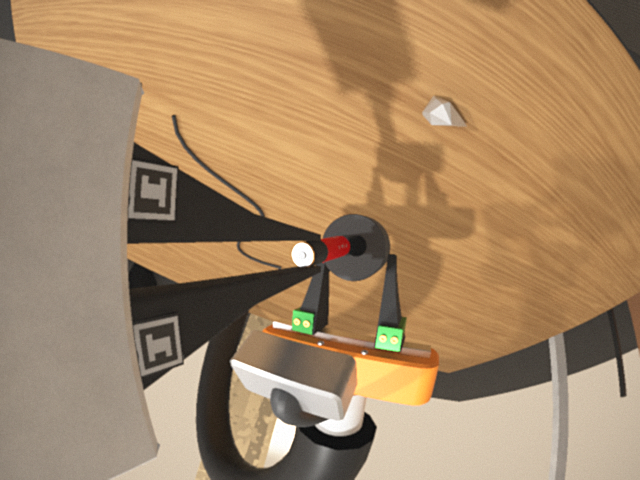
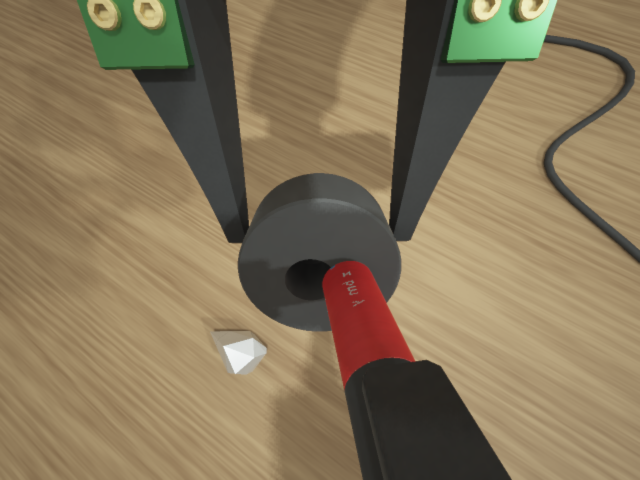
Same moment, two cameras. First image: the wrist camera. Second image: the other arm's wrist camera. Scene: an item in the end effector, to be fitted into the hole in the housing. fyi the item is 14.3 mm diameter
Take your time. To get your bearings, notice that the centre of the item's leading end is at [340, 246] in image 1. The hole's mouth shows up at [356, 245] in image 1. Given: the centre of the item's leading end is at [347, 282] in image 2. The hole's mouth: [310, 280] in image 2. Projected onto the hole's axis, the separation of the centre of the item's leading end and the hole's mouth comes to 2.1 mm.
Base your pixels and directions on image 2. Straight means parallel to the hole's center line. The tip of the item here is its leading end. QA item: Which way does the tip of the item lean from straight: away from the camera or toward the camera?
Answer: The tip leans 4° away from the camera.
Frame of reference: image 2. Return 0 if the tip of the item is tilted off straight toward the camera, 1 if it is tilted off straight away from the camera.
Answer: 1
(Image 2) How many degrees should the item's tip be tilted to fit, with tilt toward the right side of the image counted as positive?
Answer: 6°
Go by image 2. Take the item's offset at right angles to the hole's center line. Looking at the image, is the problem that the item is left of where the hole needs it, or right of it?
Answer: It's right of it.
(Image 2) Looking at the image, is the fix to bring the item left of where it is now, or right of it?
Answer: The fix is to bring it left.
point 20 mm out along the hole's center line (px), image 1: [347, 247]
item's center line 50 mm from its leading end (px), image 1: [302, 255]
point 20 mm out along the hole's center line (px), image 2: [309, 334]
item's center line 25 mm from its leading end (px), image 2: [371, 351]
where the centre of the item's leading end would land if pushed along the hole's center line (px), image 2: [346, 277]
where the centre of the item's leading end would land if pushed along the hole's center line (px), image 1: [341, 245]
